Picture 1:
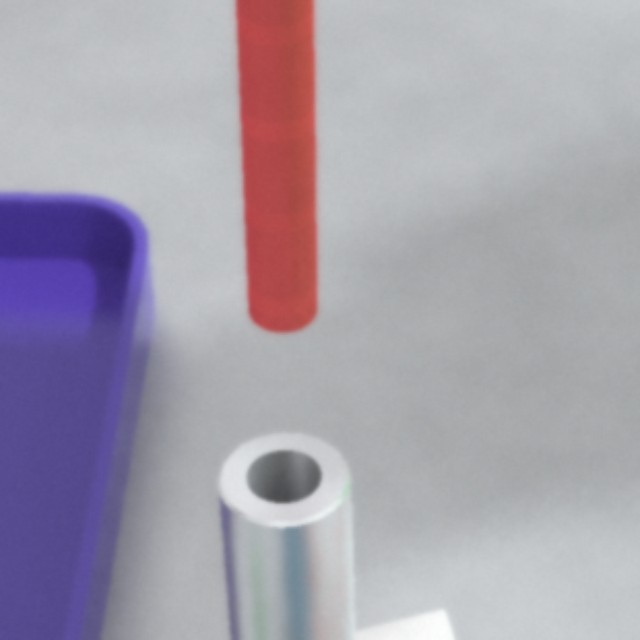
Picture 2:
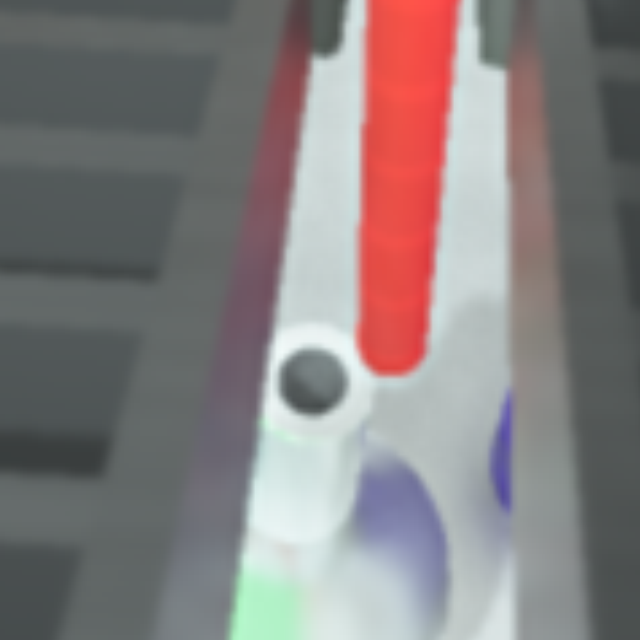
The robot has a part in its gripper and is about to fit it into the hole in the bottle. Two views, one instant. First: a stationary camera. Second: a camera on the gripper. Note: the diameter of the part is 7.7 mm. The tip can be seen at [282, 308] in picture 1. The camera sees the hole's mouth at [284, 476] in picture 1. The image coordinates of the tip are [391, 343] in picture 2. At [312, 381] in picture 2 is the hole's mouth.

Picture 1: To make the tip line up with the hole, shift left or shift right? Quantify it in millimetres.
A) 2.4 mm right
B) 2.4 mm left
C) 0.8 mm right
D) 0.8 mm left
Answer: D
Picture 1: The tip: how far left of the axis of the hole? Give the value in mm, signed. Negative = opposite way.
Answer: -0.8
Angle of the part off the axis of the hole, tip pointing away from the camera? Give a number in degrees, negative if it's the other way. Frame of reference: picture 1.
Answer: 4
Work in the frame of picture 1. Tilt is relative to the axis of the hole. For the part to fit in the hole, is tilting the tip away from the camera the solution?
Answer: No
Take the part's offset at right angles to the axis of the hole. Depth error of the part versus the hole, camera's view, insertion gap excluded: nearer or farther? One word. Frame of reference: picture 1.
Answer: farther
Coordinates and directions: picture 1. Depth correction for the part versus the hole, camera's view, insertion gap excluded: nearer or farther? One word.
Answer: nearer
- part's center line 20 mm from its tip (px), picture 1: [279, 169]
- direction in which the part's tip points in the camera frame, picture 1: [0.01, 0.71, 0.71]
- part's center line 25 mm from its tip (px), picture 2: [399, 223]
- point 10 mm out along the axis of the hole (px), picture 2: [318, 341]
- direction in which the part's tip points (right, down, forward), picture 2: [-0.05, 0.66, 0.75]
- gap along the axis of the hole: 17.3 mm
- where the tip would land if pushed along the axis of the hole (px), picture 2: [377, 412]
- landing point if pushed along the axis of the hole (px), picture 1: [288, 424]
